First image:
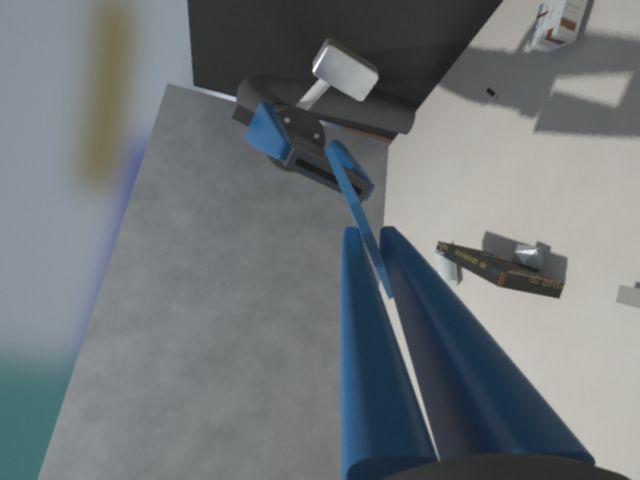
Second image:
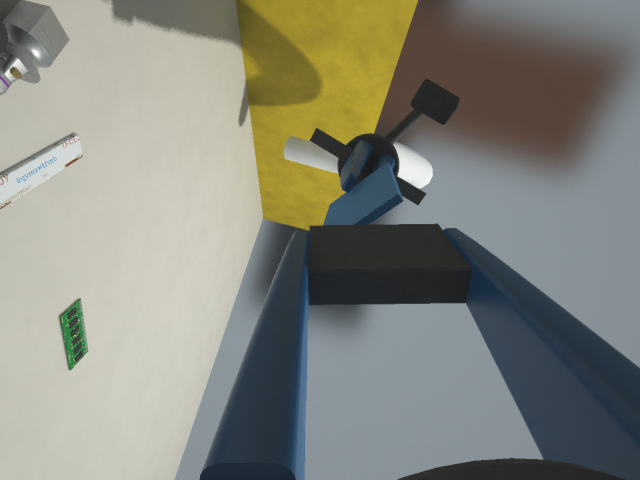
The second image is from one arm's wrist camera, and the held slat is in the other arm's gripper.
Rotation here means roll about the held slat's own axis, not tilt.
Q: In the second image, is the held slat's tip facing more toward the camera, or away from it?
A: Toward
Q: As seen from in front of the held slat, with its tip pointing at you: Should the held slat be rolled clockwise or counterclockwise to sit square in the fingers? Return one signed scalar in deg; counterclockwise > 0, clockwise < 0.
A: 23
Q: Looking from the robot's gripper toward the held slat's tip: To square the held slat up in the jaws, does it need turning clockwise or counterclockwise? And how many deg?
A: Clockwise, 23°
